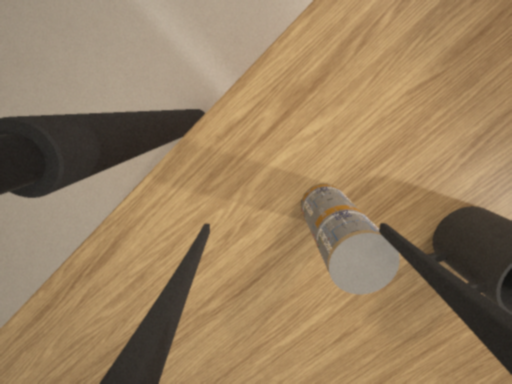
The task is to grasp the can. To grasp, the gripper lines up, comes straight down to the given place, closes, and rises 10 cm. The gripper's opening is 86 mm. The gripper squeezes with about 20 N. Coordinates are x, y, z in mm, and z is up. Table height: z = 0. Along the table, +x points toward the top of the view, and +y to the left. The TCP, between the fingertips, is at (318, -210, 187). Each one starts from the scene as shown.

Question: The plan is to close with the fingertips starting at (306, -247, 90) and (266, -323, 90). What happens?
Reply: It slips out as the fingers close.

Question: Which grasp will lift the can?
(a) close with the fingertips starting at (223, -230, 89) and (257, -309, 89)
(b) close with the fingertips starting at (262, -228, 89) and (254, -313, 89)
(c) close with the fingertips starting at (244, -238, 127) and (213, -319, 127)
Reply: (b)

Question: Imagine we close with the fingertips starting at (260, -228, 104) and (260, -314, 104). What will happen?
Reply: It's held firmly, and lifts cleanly.

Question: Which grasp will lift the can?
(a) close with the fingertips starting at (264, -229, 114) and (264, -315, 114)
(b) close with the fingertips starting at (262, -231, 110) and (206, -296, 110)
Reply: (a)

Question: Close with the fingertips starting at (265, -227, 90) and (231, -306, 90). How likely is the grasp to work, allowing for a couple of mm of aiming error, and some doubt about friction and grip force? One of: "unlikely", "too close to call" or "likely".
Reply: too close to call

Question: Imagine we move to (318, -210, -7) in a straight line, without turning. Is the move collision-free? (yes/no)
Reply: no
